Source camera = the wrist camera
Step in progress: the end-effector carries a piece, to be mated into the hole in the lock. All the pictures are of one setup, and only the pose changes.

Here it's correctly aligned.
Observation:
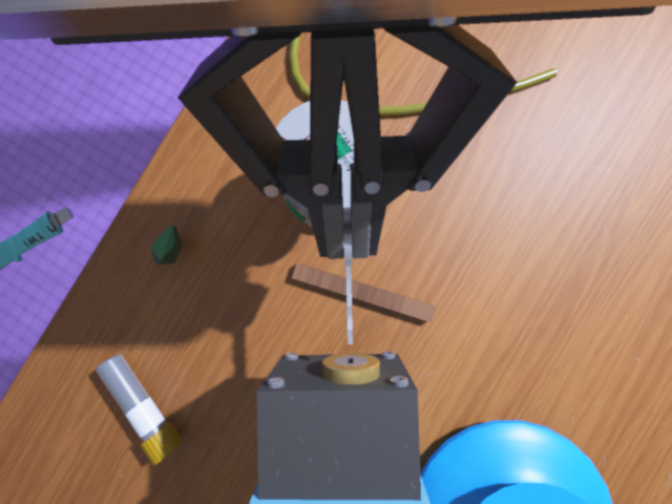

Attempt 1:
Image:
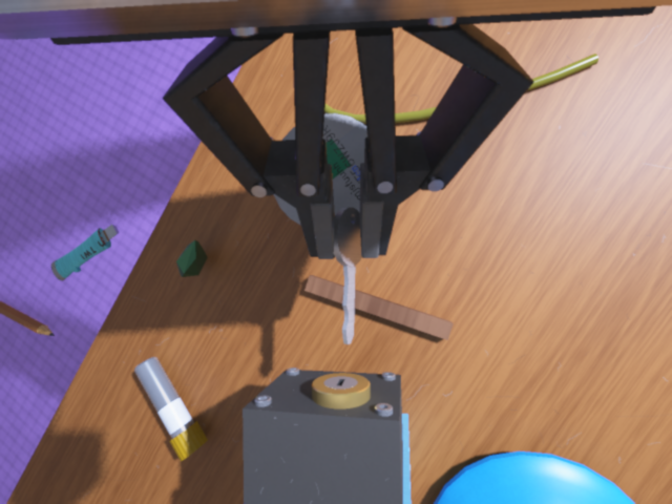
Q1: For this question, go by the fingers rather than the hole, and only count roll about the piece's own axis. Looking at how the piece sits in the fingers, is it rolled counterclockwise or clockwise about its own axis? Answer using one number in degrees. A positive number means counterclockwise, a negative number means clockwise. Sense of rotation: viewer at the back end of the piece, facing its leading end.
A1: -29

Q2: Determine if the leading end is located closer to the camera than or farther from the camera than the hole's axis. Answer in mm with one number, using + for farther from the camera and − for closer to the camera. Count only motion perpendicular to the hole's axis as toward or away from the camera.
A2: +2.2

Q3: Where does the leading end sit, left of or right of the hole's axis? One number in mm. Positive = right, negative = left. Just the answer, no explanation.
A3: +3.0

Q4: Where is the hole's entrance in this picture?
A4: [340, 382]

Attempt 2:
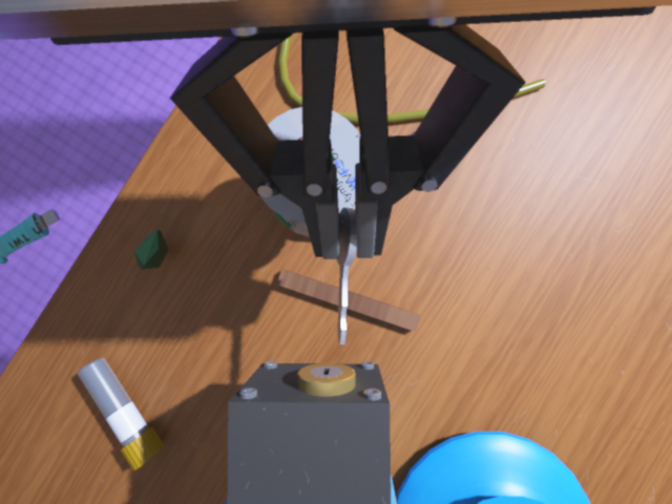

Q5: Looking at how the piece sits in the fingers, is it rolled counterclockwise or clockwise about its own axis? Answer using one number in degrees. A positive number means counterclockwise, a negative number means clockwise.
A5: +16

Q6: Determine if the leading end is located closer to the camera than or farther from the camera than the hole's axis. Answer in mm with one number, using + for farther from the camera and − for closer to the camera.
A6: +0.6

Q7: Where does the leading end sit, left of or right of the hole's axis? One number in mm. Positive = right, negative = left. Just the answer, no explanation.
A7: +6.2

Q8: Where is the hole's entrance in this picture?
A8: [326, 371]

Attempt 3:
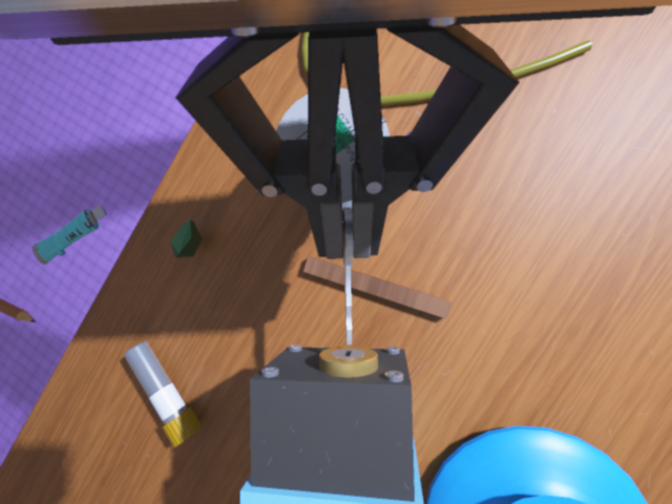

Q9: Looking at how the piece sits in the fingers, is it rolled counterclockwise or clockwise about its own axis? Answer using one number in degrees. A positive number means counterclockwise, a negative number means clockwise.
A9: +4

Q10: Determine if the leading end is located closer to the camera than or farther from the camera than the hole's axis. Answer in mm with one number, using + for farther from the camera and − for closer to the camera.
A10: +3.3

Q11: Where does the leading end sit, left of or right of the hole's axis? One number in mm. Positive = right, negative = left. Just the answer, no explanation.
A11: +0.5

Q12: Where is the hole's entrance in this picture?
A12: [348, 353]

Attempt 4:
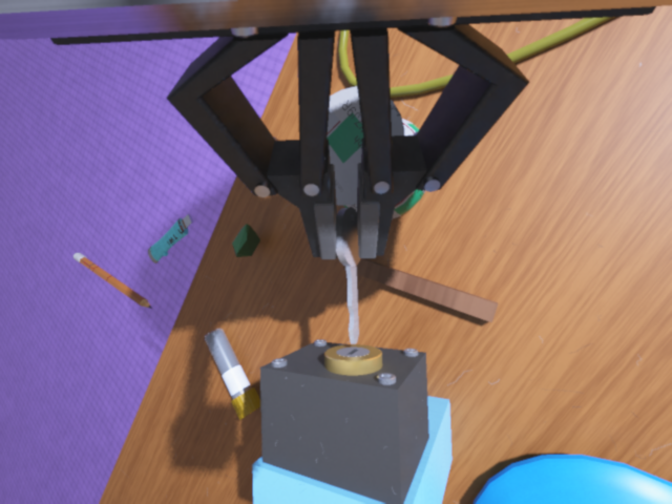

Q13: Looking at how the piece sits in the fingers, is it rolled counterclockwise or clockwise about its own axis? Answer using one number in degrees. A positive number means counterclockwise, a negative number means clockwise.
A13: -23

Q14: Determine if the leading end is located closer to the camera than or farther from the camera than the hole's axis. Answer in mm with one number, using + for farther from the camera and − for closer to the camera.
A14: +2.2

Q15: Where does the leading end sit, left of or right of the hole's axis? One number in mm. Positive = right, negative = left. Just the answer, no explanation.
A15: +0.5

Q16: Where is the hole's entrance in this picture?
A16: [353, 351]
